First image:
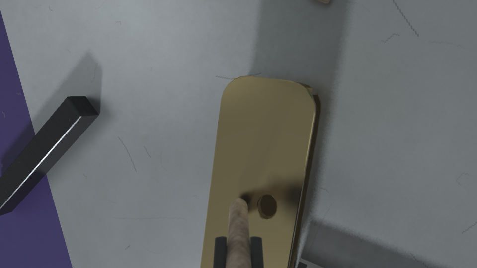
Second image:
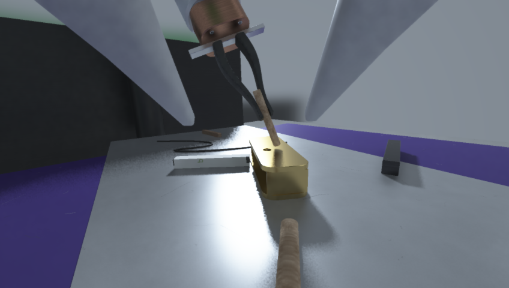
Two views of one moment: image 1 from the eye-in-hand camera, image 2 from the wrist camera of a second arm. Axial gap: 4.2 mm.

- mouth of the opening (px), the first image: (266, 207)
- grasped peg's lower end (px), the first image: (238, 209)
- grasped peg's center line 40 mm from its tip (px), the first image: (238, 254)
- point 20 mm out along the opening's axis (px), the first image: (254, 222)
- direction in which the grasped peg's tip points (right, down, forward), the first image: [0.00, -0.19, 0.98]
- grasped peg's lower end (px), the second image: (277, 144)
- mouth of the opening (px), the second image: (267, 149)
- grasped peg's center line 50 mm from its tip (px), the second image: (261, 104)
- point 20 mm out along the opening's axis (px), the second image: (266, 132)
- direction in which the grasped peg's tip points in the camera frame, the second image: [0.37, 0.89, 0.25]
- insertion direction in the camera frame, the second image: [0.03, 0.97, 0.25]
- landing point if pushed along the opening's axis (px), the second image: (277, 148)
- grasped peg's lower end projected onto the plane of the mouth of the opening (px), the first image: (241, 206)
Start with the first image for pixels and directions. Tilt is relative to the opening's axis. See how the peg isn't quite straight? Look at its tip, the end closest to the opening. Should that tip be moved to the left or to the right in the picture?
Right
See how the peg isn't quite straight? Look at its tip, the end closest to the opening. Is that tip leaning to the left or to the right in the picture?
Left
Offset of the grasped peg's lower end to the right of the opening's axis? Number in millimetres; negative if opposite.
-13
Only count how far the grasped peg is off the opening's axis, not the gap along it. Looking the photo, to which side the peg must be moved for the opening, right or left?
Right
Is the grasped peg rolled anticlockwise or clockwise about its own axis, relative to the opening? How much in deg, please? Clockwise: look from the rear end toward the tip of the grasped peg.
clockwise, 1 degree
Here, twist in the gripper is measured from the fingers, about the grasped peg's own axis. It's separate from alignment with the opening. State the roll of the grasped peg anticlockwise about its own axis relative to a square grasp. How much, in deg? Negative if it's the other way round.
-8
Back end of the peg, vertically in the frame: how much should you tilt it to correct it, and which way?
4°, up
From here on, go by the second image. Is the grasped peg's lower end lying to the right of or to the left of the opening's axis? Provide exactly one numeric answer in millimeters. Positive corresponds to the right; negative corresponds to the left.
12
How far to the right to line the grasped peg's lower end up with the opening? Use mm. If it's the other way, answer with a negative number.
-12
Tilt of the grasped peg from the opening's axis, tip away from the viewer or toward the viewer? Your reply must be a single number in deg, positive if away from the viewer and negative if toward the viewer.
3
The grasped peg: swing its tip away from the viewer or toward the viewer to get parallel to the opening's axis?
toward
